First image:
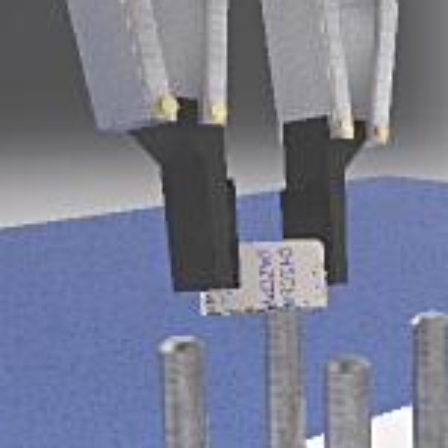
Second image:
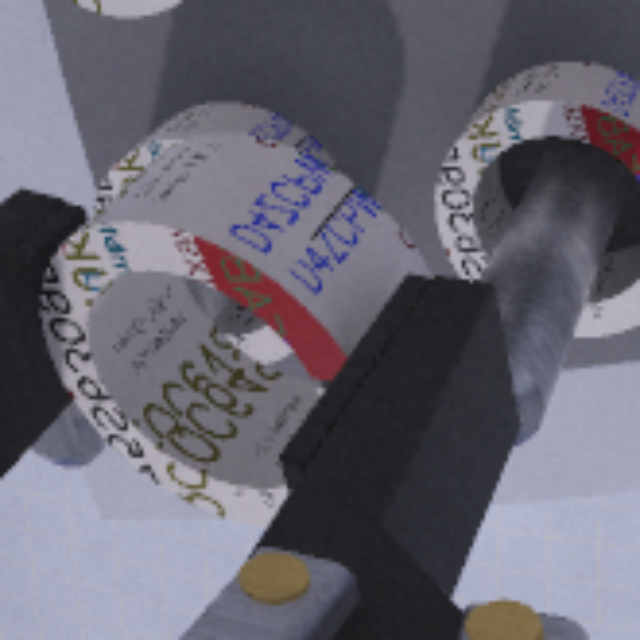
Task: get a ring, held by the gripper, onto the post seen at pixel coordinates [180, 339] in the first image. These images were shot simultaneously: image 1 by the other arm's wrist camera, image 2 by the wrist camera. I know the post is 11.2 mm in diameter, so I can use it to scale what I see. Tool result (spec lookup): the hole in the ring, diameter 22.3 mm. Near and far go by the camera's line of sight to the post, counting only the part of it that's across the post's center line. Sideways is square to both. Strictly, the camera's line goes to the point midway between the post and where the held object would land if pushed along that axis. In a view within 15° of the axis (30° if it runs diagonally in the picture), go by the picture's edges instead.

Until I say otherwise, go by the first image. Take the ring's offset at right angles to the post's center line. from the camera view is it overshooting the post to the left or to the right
to the right

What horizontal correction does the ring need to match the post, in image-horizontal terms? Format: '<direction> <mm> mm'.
left 21 mm

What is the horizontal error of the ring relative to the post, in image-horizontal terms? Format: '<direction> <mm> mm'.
right 21 mm

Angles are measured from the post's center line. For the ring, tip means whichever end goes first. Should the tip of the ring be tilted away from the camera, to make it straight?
Yes

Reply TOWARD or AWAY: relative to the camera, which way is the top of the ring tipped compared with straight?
AWAY
